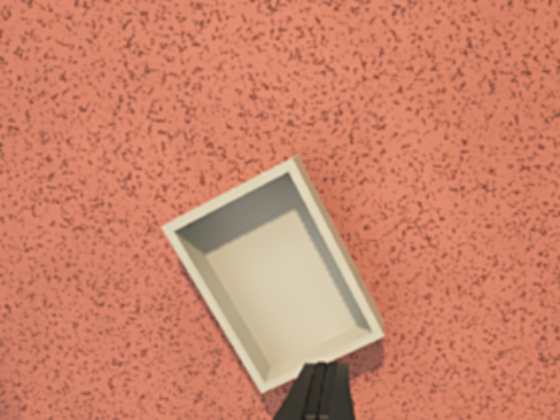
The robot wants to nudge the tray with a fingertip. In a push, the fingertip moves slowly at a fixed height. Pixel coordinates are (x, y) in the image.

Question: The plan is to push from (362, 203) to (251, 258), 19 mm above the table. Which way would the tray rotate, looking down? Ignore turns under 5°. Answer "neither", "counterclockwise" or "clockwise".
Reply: counterclockwise
